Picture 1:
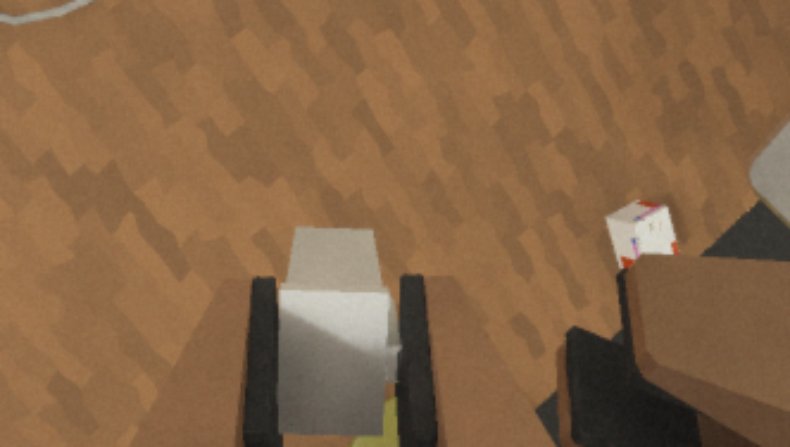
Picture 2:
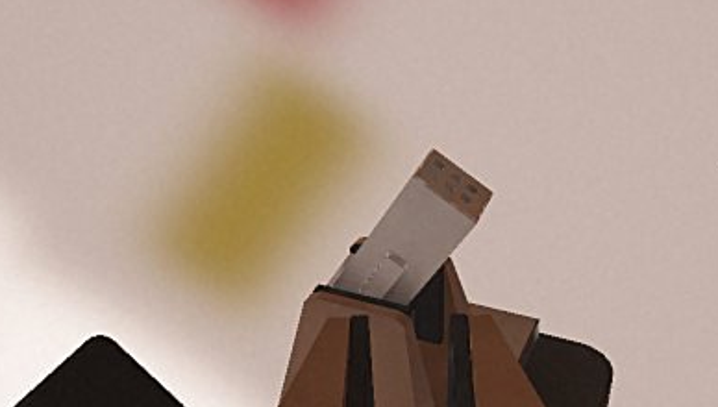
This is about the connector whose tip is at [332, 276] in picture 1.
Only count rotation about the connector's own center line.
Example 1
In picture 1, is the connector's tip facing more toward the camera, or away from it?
away

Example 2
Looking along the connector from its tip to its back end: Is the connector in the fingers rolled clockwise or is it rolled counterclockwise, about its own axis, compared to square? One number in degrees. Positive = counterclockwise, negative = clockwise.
+3
